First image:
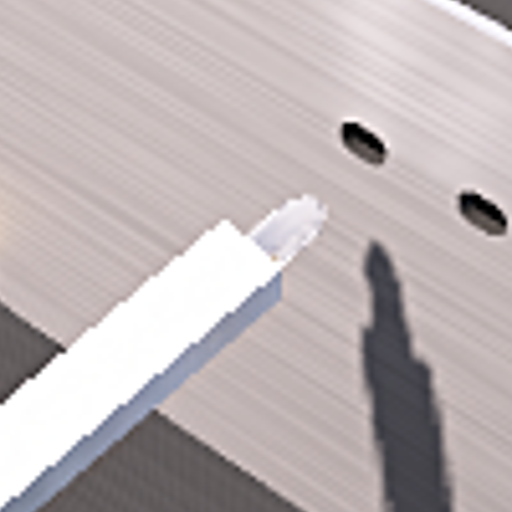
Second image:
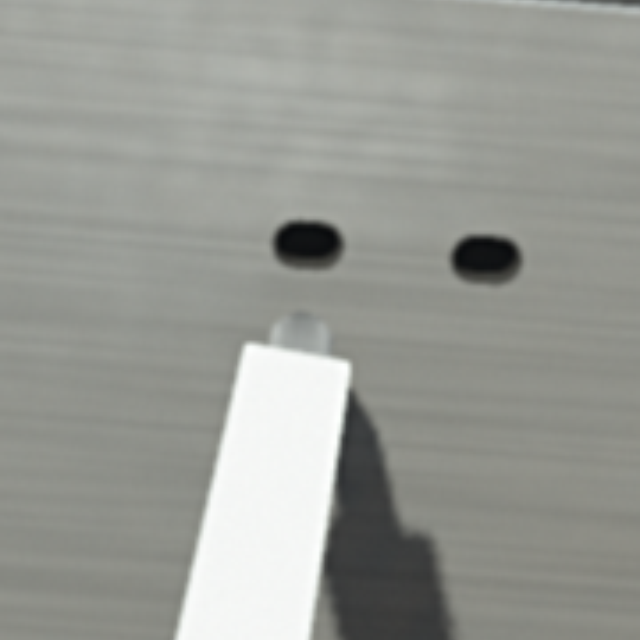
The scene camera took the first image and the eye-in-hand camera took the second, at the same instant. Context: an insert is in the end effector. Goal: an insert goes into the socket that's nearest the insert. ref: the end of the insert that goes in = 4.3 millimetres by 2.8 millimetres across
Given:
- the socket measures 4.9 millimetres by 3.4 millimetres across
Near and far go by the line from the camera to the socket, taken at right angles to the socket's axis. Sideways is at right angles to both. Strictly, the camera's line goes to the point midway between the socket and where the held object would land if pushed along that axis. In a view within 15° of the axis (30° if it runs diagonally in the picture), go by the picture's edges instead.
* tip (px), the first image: [317, 204]
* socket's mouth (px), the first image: [363, 143]
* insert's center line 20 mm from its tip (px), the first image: [161, 337]
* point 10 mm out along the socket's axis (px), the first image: [298, 199]
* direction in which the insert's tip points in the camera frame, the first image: [0.72, -0.56, 0.42]
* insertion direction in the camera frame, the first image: [0.62, -0.47, 0.62]
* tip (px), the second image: [305, 320]
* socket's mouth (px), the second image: [308, 245]
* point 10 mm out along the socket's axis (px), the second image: [313, 294]
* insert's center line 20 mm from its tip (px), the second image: [272, 489]
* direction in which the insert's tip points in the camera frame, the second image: [0.14, -0.38, 0.91]
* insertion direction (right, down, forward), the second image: [0.00, -0.21, 0.98]
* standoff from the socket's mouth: 6.3 mm
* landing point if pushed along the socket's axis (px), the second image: [302, 289]
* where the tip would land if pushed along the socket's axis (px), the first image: [357, 169]
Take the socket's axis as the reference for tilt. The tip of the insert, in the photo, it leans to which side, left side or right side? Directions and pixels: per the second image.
right
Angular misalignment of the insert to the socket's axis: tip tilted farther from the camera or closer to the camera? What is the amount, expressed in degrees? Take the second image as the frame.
10° closer
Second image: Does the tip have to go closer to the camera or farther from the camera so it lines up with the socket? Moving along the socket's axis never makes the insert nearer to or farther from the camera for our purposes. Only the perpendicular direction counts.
closer
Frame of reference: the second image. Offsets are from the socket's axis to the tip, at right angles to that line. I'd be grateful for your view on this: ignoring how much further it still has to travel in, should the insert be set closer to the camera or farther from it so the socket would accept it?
closer
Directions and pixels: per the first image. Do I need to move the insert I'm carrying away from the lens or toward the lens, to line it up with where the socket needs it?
I need to move it toward the lens.
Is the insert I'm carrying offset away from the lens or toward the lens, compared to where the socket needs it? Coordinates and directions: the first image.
It's offset away from the lens.
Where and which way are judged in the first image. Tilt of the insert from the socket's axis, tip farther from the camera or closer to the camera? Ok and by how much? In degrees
13° closer
